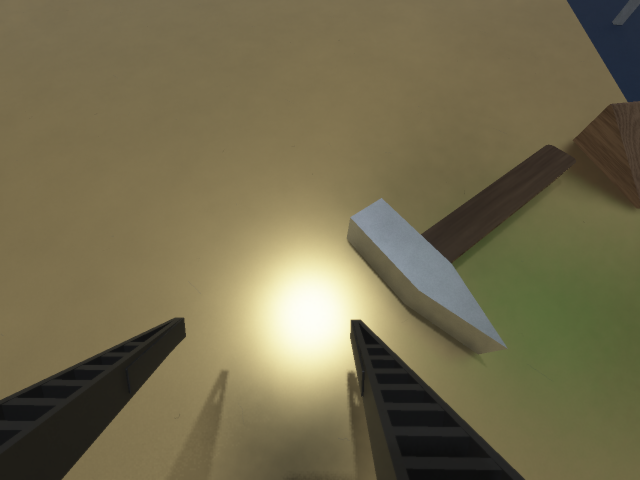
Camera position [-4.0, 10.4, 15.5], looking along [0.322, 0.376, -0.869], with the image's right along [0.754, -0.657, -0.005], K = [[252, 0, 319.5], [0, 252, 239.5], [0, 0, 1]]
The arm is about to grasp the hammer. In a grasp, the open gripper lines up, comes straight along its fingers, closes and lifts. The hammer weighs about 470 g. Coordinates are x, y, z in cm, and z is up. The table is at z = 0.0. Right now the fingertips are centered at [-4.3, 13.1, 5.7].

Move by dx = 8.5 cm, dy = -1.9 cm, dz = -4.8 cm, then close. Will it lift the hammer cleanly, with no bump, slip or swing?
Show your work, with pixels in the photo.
Open fingertips: [362, 272] and [462, 273]
Their height above the table: 0.9 cm
Way in: clear.
The fingers overlap it by 2.6 cm from their tips.
Width at the pads: 4.0 cm
Once gripped, the pads press on it about 10° from head-on.
Weight: about 470 g
Center of mass: [415, 257]
The pads can hold that.
Answer: Yes.

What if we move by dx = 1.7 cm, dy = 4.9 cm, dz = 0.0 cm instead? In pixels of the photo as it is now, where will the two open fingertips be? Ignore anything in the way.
[170, 220] and [302, 221]

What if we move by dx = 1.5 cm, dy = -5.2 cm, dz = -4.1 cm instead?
[308, 410] and [443, 412]

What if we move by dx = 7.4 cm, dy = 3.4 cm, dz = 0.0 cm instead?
[287, 179] and [406, 179]
